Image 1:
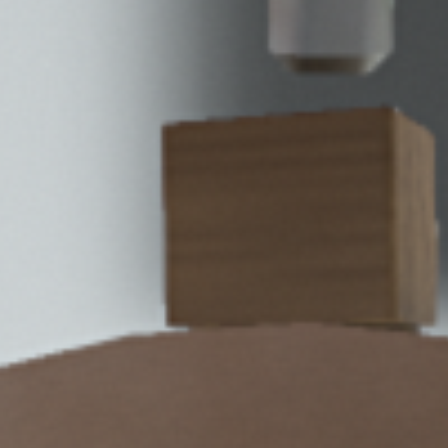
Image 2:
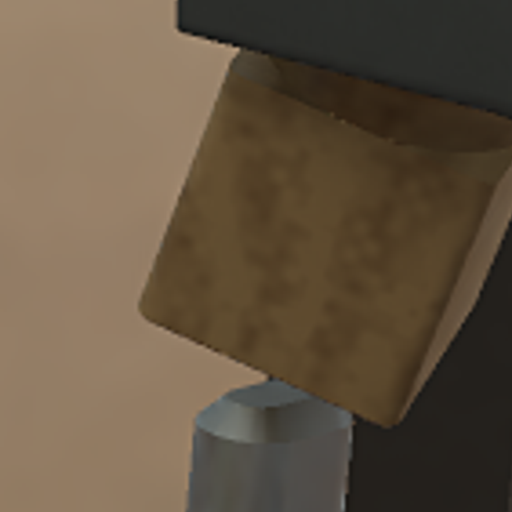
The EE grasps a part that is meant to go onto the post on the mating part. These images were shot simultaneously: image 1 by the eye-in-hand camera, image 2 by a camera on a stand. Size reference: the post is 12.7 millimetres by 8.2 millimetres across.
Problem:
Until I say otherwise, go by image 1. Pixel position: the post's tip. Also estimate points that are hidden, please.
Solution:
(328, 71)
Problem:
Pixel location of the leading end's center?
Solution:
(301, 129)
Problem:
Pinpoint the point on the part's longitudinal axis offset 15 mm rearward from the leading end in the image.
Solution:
(304, 275)
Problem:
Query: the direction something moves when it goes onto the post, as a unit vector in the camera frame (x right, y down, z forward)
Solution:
[0.01, -0.93, -0.37]
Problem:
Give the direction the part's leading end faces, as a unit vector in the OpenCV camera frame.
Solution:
[-0.02, -1.00, -0.07]
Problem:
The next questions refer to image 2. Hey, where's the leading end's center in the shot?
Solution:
(307, 307)
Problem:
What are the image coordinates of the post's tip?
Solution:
(276, 392)
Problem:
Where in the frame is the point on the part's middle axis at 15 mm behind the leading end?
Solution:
(378, 130)
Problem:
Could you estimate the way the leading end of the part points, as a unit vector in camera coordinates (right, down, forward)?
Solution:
[-0.25, 0.83, 0.49]
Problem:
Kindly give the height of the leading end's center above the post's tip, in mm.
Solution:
5.9 mm
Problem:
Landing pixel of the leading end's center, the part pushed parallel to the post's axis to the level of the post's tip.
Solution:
(299, 385)
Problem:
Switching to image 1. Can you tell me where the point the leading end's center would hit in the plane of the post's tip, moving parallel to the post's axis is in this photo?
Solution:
(302, 71)
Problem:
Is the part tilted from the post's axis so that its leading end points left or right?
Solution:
Left
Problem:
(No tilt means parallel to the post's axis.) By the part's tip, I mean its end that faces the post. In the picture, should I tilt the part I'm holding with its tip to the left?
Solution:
No
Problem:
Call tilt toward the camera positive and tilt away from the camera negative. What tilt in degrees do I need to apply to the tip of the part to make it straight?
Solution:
+17°
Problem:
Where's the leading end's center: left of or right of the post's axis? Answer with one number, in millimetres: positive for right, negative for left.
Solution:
-2.7
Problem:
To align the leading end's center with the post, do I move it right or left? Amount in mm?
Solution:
Right, 2.7 mm
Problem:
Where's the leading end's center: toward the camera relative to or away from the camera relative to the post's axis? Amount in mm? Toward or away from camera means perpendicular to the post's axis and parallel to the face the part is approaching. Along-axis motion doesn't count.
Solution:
Toward, 0.3 mm
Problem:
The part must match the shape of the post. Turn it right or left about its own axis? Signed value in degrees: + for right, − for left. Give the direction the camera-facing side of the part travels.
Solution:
28
